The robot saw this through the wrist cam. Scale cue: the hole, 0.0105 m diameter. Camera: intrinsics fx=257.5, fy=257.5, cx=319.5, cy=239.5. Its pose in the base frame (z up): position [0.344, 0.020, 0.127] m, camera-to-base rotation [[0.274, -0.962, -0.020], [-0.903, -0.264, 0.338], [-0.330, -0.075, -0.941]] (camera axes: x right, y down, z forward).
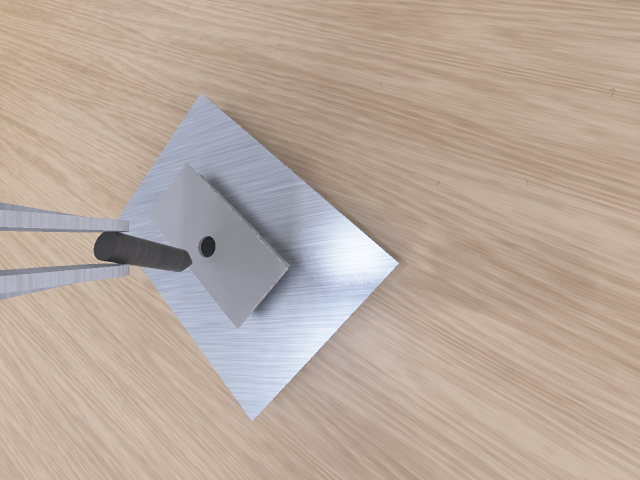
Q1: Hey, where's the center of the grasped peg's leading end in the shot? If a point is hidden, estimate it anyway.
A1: [190, 262]
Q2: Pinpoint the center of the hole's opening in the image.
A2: [206, 246]
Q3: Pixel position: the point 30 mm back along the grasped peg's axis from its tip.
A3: [126, 249]
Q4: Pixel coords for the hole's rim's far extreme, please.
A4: [198, 246]
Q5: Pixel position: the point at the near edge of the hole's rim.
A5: [215, 246]
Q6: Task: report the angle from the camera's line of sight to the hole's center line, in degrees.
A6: 43°
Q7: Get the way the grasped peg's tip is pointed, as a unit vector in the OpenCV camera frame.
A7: [0.26, 0.23, 0.94]
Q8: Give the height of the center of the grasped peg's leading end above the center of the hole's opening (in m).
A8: 0.0067 m
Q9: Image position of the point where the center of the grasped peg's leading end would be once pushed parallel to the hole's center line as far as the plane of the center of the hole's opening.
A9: [201, 262]
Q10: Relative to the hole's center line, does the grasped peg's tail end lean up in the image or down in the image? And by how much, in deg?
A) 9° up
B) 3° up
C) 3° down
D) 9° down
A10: A
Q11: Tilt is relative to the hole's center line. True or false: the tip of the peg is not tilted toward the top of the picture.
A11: True
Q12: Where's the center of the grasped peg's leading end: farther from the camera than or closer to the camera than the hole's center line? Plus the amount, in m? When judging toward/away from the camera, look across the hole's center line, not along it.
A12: Farther, 0.0027 m
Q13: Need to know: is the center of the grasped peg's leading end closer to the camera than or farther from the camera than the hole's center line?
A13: Farther
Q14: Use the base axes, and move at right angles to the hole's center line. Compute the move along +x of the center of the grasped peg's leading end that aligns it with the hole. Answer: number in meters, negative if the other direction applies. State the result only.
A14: +0.0081
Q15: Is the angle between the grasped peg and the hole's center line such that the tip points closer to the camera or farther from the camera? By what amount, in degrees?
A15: Farther, 4°
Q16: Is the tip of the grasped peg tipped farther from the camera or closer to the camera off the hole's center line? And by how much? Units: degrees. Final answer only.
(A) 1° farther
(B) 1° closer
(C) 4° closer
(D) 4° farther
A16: D
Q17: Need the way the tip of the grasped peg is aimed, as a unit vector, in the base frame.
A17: [-0.17, 0.02, -0.98]
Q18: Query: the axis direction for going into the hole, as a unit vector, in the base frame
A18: [0.00, 0.00, -1.00]
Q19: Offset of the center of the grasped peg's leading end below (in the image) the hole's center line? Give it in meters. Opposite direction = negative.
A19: +0.0077
